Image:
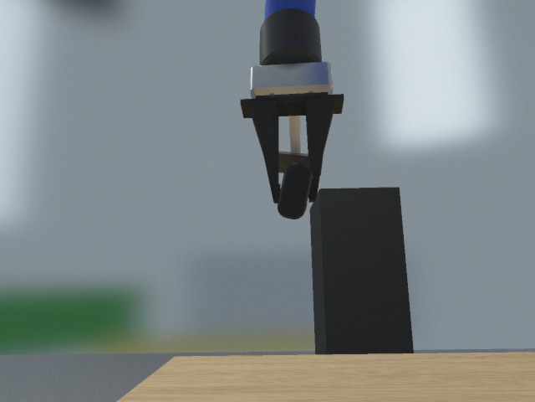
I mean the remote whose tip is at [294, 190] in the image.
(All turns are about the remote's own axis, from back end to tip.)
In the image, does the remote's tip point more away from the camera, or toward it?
Toward

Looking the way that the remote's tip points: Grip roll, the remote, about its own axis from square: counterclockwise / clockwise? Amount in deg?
Counterclockwise, 13.5°
